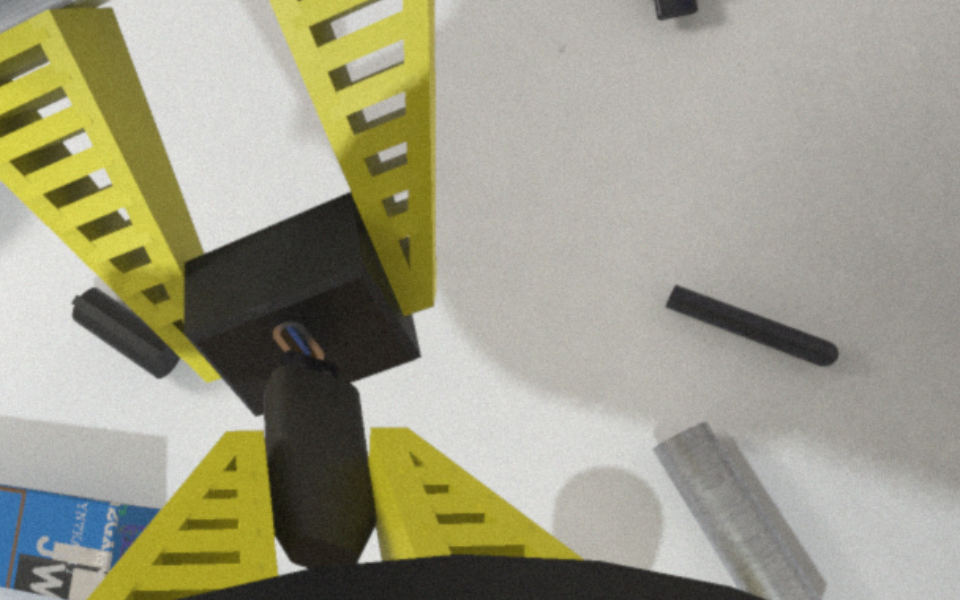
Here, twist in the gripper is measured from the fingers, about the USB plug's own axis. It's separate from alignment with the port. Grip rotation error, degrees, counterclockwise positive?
-22°

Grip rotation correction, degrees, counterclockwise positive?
+22°

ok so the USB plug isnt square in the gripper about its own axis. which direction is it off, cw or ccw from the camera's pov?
cw

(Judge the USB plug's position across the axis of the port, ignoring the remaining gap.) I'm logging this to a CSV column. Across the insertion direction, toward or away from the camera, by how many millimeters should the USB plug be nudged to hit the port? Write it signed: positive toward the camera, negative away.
1.3

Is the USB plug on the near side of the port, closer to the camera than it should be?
No

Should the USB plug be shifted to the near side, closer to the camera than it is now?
Yes

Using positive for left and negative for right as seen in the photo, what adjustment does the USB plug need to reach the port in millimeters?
+1.3 mm

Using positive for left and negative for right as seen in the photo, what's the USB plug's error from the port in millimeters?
-1.3 mm

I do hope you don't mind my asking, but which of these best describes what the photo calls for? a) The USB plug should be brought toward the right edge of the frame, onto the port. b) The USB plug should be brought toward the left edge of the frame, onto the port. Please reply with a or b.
b

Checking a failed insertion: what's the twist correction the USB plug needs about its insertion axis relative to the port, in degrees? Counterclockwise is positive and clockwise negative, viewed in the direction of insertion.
-41°

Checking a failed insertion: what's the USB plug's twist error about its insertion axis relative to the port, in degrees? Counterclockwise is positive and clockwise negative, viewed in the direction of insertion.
41°

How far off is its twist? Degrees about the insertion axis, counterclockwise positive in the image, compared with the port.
+41

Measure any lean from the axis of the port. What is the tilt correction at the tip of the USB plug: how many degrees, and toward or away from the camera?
15° toward the camera

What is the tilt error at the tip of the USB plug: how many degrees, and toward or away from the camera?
15° away from the camera
